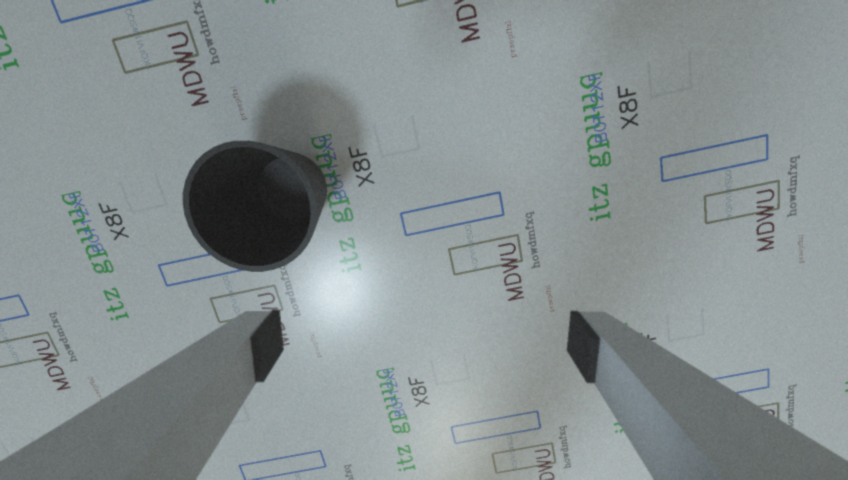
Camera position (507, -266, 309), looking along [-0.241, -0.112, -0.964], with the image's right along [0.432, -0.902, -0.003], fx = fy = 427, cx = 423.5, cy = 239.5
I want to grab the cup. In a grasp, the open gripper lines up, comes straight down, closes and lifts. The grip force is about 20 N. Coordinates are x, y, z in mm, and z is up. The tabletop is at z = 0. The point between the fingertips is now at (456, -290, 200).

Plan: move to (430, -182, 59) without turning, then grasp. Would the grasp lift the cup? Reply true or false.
false

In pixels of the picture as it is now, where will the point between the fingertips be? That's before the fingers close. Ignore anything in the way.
(239, 181)

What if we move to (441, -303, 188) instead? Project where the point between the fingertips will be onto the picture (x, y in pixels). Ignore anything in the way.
(438, 366)

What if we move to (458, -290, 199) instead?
(427, 322)
